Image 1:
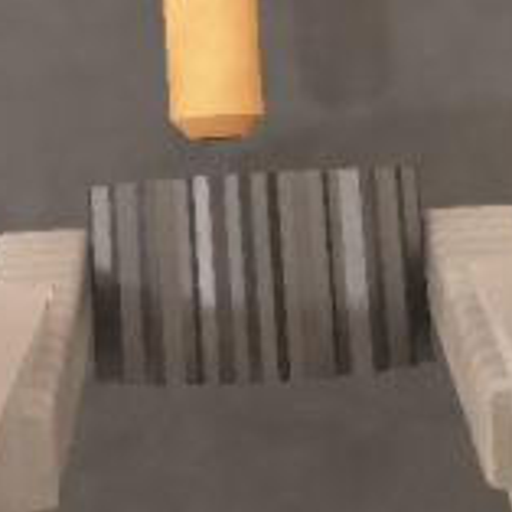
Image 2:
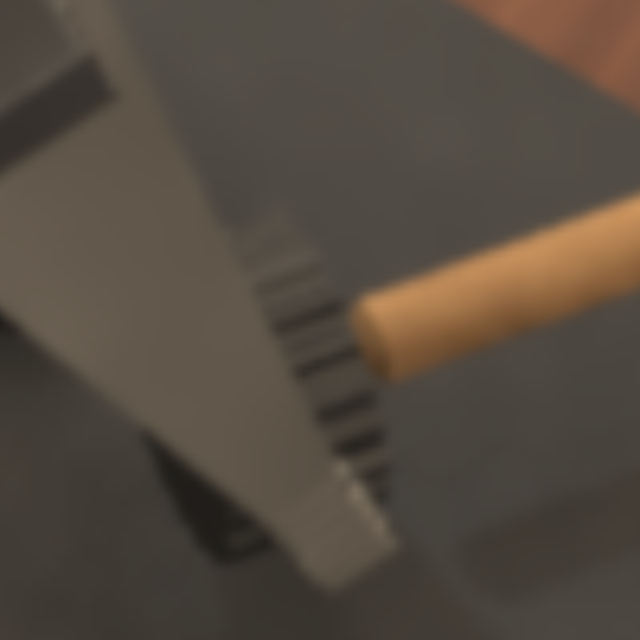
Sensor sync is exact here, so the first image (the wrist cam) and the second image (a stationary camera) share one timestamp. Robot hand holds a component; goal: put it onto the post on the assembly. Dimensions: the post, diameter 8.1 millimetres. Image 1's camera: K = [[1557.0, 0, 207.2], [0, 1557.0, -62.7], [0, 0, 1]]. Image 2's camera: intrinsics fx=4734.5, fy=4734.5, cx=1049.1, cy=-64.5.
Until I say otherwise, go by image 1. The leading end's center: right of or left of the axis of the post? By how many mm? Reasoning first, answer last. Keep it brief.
Leading end at (251, 180), post at (217, 138)
Gap along the axis ≈ 3.9 mm
Pushed straight on, it lands at (248, 134)
Its miss has a component of 30.7 px right
Scale that way ≈ 11.54 px/mm
Offset = 30.7 / 11.54 = 2.7 mm
So: right, 2.7 mm
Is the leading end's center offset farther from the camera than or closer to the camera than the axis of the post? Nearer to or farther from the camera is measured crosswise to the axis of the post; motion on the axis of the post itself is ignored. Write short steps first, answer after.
Image 1: leading end at (251, 180), post at (217, 138)
Image 2: leading end at (326, 359), post at (356, 349)
Let g be the gap along the axis, d the offset away from image 1's camera, and s the offset to the right in image 1
s ≈ 2.7 mm
In image 1 it looks 3.7 mm out along the axis: 1.0 g + 0.06 d = 3.7
In image 2 it looks 0.0 mm across the axis (down is positive): 0.66 d + 0.75 s = 0.0
Solving: g = 3.9 mm, d = -3.1 mm
So: closer
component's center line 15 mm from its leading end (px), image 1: (262, 361)
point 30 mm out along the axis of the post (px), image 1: (238, 497)
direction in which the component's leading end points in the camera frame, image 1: [-0.06, -0.98, 0.19]
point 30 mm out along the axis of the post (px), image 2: (49, 464)
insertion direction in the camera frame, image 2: [0.86, -0.31, 0.39]
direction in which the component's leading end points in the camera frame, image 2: [0.86, -0.31, 0.40]
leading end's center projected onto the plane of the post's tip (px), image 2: (366, 345)
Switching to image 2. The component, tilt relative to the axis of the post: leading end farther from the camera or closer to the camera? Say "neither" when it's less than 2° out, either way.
neither
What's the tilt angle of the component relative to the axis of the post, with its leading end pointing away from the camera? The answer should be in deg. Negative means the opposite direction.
0
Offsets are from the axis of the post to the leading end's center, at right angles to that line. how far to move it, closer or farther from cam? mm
farther, 4.1 mm
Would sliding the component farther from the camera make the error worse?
No
